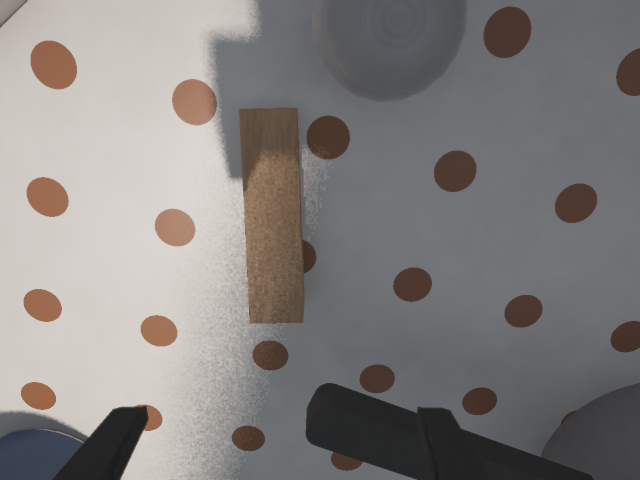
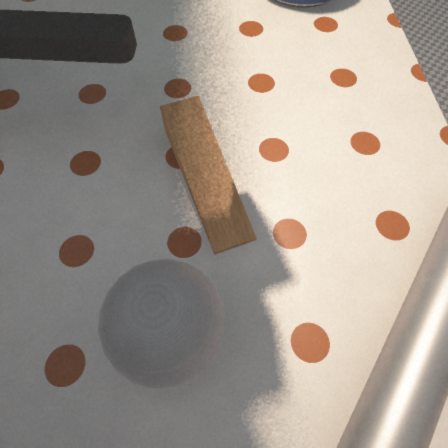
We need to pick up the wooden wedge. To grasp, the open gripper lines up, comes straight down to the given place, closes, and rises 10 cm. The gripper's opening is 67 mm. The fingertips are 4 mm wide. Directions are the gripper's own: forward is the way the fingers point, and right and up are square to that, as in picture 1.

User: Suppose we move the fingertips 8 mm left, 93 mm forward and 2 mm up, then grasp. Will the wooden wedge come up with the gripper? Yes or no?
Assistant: No
